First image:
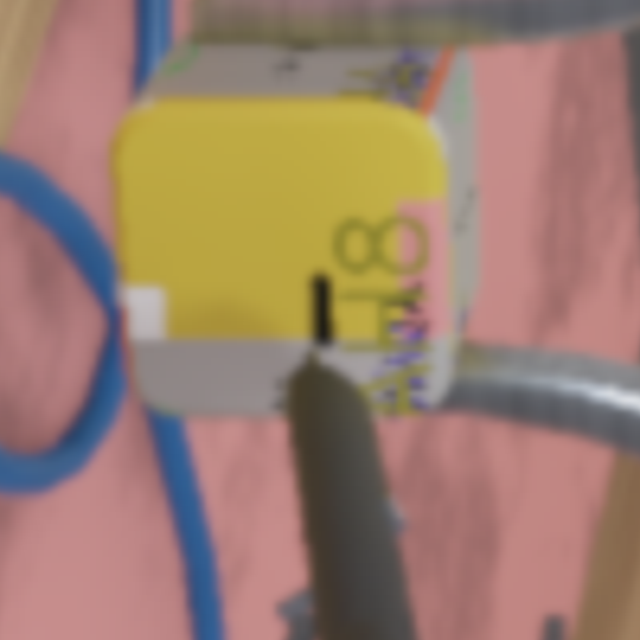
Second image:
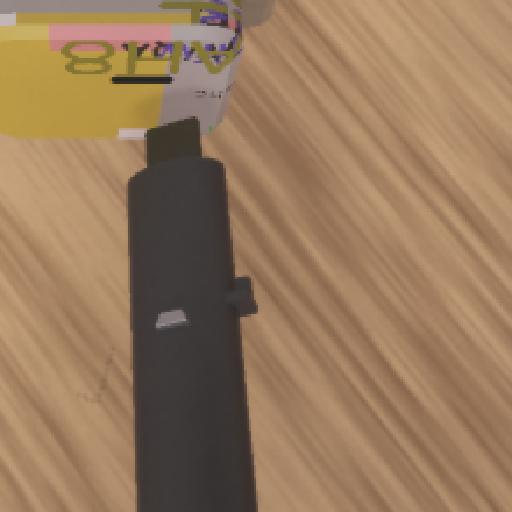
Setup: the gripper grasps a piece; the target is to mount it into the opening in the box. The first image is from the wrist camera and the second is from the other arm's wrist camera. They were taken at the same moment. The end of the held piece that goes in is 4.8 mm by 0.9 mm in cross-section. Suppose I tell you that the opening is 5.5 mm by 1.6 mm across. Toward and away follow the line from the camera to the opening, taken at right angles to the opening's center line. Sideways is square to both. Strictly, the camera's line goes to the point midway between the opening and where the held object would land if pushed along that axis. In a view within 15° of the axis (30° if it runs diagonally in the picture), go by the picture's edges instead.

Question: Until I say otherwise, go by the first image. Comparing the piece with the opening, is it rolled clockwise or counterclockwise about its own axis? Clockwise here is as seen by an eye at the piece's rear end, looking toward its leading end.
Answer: Counterclockwise
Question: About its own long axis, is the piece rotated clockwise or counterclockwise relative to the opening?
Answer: Counterclockwise
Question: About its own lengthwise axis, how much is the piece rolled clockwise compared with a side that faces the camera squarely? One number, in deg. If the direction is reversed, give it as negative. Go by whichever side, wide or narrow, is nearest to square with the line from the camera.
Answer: -19
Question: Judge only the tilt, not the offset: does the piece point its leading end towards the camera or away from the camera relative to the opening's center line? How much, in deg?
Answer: 6 degrees away
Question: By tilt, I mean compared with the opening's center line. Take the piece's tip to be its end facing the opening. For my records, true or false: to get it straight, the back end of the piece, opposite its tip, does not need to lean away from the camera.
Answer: False
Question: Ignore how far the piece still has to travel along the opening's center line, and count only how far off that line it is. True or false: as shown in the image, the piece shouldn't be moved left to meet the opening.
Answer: False
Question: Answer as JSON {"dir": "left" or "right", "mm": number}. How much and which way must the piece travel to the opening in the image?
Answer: {"dir": "left", "mm": 1.8}
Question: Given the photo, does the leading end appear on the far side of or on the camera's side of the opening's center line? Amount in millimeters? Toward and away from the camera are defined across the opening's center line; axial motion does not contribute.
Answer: 1.8 mm to the far side
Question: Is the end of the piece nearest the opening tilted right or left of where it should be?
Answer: left
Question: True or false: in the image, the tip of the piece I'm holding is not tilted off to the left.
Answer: False
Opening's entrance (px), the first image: [322, 311]
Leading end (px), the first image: [324, 378]
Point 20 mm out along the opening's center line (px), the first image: [257, 465]
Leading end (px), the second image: [172, 125]
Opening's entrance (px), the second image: [141, 80]
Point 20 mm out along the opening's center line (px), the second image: [147, 308]
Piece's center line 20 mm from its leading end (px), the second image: [185, 340]
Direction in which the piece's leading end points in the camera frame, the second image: [0.00, -0.76, 0.65]
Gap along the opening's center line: 4.7 mm
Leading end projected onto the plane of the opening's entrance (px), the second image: [170, 75]
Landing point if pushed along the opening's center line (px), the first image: [338, 344]
